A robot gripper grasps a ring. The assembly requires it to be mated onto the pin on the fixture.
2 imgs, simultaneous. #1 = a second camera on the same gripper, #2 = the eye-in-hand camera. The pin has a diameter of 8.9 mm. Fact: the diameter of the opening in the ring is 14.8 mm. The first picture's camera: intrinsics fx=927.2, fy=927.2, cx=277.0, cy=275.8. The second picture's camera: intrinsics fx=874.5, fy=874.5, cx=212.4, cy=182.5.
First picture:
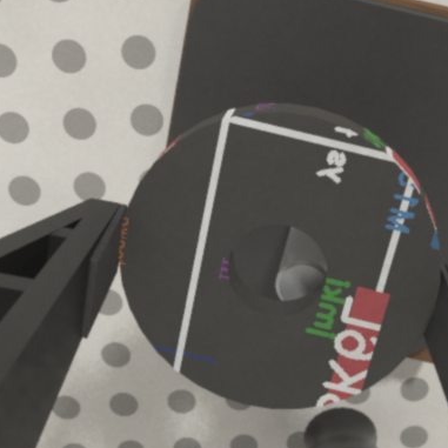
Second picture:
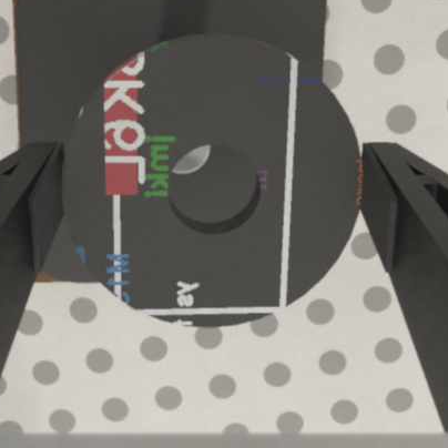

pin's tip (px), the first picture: (303, 287)
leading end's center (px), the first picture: (280, 257)
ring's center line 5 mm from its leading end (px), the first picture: (277, 269)
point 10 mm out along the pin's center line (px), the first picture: (296, 316)
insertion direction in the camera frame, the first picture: [0.12, -0.42, 0.90]
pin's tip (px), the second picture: (183, 148)
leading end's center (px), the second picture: (211, 180)
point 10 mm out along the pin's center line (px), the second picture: (187, 163)
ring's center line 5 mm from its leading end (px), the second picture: (214, 189)
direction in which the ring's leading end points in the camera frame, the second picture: [-0.09, -0.29, 0.95]
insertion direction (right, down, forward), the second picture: [-0.10, -0.27, 0.96]
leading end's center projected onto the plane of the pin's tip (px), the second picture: (210, 177)
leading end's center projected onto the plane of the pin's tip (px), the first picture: (282, 252)
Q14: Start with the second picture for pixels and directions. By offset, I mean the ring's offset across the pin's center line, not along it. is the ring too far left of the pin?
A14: no
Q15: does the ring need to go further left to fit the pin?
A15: yes
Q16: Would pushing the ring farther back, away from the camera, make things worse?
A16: Yes
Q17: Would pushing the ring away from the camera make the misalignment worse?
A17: Yes
